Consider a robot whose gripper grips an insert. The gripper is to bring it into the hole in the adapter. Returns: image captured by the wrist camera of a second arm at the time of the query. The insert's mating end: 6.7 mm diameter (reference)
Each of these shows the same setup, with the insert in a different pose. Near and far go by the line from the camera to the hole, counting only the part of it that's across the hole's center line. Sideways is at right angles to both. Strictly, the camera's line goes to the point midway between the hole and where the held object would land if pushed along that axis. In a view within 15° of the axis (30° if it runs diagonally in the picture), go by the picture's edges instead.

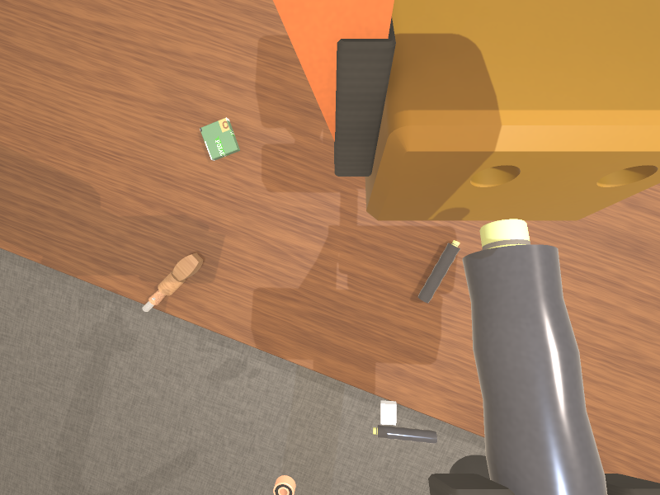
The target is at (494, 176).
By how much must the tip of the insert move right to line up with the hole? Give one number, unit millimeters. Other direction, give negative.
0.0
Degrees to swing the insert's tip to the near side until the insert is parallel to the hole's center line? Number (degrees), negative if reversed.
0

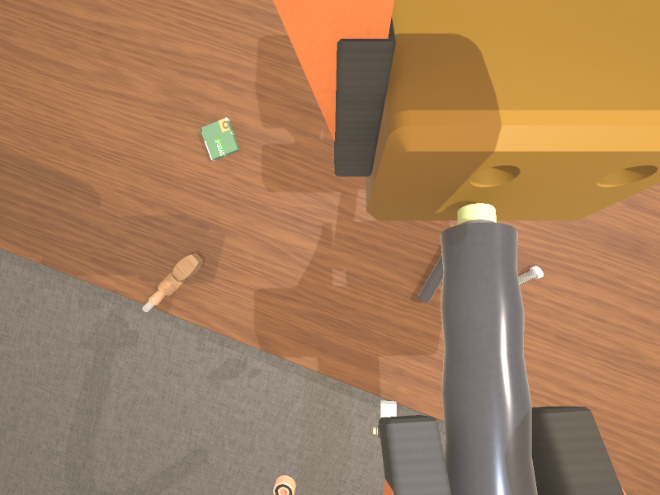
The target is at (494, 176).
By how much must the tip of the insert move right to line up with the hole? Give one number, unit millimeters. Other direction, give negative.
3.7
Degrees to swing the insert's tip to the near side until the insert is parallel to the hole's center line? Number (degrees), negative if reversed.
3

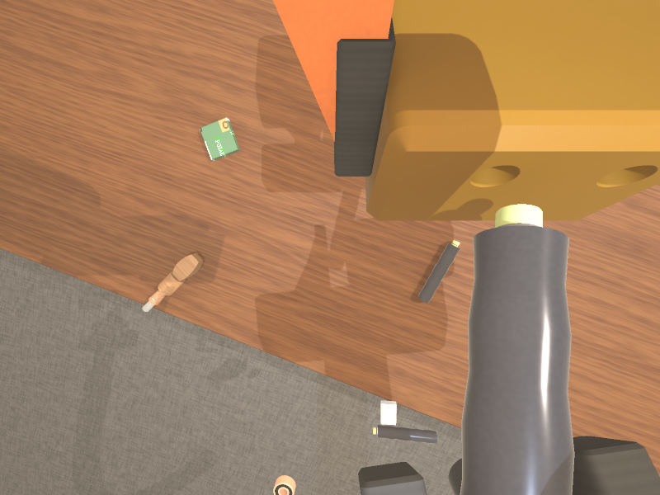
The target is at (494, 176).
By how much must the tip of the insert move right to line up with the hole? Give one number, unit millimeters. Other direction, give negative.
-2.5
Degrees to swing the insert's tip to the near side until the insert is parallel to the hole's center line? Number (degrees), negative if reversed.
6

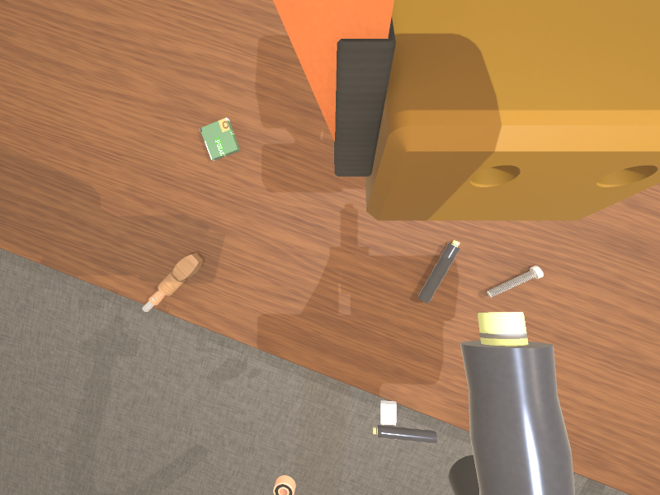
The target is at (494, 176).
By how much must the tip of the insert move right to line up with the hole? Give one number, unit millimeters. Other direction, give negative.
2.2
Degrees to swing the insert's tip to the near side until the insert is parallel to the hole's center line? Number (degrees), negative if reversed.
-3

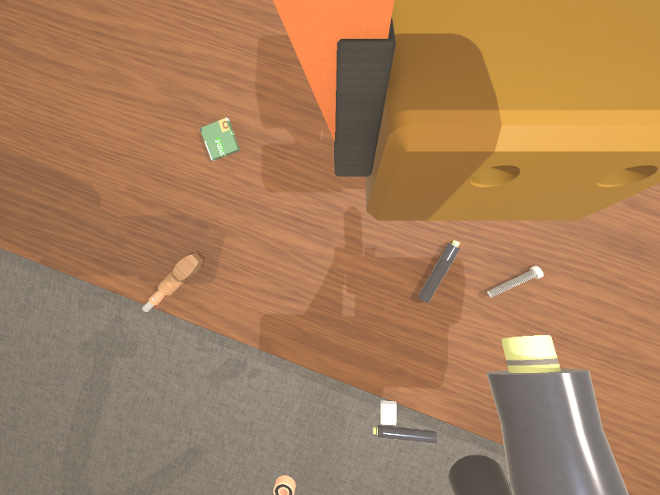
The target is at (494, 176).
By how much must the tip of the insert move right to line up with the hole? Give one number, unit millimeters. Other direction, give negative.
-0.6
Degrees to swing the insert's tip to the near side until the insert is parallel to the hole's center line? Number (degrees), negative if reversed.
2

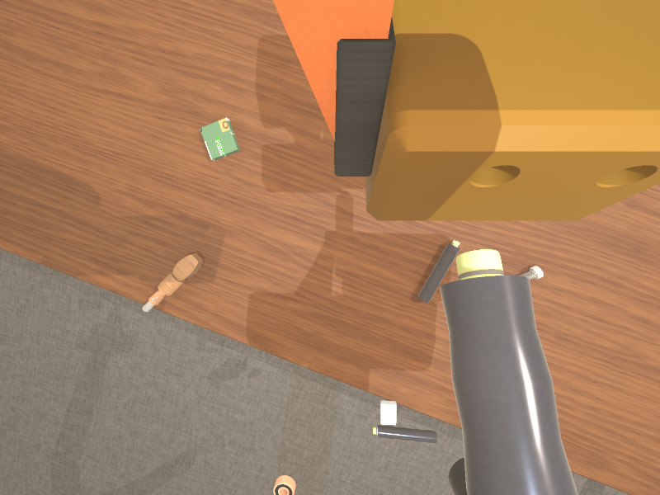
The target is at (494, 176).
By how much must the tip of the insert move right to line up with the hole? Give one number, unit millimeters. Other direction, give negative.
4.3
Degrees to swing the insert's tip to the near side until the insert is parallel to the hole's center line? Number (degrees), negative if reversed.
2

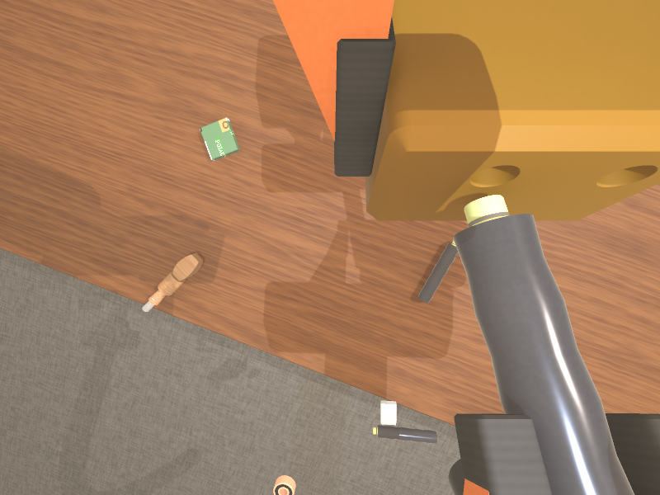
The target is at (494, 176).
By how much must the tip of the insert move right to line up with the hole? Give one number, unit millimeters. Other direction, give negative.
2.4
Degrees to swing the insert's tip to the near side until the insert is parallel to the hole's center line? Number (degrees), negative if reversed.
-5

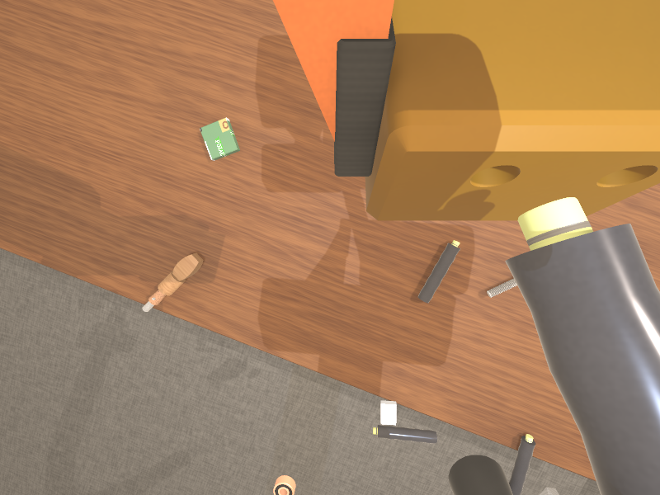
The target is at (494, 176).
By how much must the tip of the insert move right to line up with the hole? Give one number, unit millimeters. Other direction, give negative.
-5.5
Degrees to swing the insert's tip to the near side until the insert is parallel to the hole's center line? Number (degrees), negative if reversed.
-8
